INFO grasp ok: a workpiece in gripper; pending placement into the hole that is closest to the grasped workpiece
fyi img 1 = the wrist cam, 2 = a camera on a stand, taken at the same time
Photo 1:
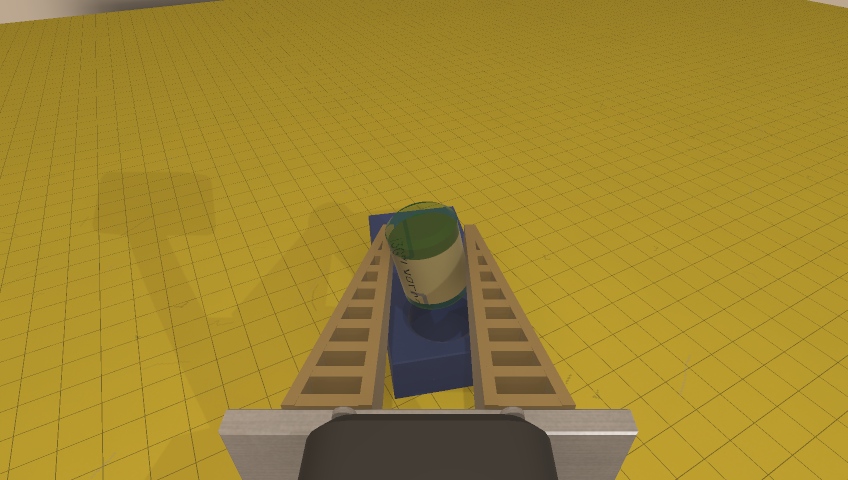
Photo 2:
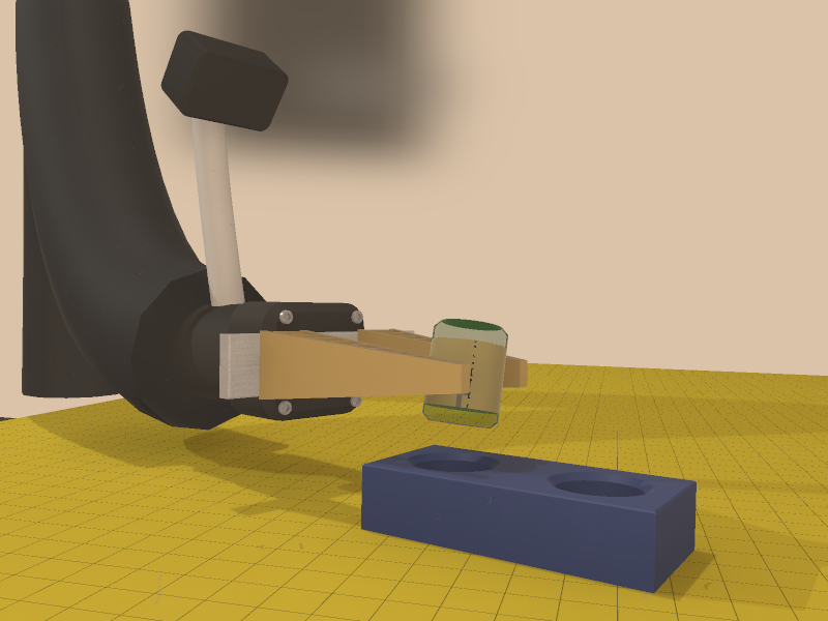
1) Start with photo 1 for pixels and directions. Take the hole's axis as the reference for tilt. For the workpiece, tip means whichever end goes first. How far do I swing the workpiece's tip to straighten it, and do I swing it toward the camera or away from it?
2.4°, toward the camera
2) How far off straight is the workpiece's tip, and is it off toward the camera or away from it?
2.4°, away from the camera
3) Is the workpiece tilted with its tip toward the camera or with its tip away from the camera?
It's tilted 2.4° with its tip away from the camera.
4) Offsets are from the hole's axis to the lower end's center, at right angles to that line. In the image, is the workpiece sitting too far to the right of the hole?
No
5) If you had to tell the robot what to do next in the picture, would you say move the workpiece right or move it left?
I'd say move it right.
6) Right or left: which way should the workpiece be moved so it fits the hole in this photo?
right
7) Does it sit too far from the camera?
Yes.
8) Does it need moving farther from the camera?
No.
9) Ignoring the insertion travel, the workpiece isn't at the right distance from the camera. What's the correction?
Bring it closer to the camera.
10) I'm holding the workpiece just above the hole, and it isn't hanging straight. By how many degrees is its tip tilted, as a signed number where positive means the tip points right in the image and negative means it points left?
11.5°
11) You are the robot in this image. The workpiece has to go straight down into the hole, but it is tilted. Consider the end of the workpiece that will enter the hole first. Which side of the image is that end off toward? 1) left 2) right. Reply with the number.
2
